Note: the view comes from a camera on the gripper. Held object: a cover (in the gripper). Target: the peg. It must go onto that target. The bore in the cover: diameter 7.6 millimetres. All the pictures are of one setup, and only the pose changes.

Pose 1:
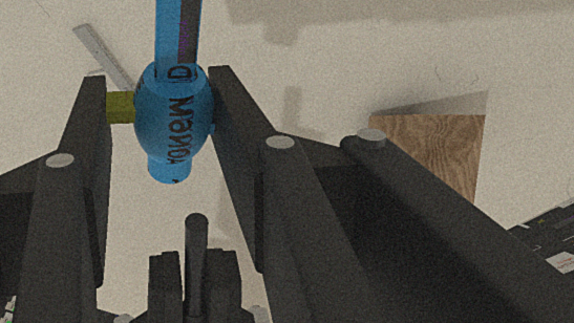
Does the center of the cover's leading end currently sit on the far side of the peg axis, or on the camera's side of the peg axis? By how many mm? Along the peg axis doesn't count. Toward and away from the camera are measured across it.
0.0 mm

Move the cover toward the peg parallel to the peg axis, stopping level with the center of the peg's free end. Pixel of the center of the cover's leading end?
(170, 221)

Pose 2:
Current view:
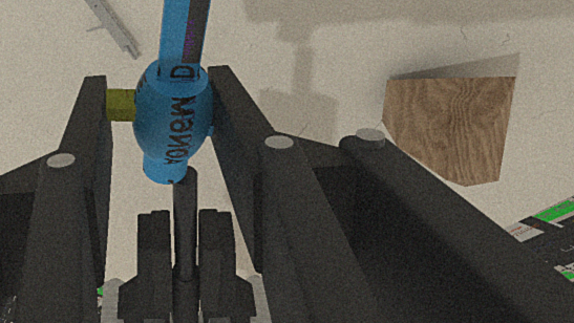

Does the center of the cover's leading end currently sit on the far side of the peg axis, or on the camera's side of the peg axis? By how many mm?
Far side, 0.6 mm

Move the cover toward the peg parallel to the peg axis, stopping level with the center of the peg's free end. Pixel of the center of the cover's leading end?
(164, 173)

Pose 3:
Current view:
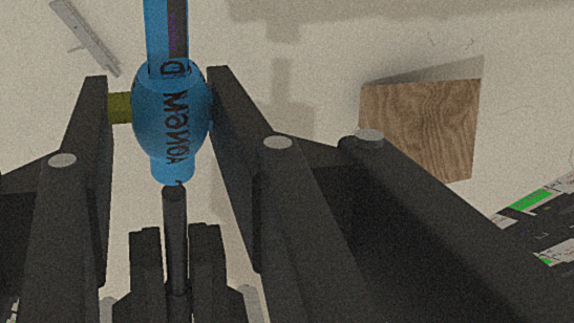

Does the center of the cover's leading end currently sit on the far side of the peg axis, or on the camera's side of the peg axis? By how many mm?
0.0 mm

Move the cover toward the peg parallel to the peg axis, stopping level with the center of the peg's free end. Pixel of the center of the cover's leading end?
(173, 191)

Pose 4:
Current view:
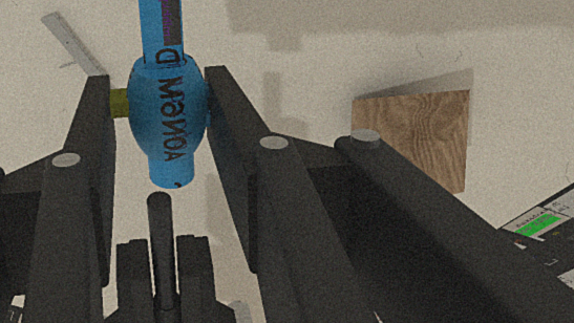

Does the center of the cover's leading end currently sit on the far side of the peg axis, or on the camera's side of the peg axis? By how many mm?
Camera's side, 1.8 mm

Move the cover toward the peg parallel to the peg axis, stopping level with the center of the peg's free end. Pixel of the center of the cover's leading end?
(173, 204)
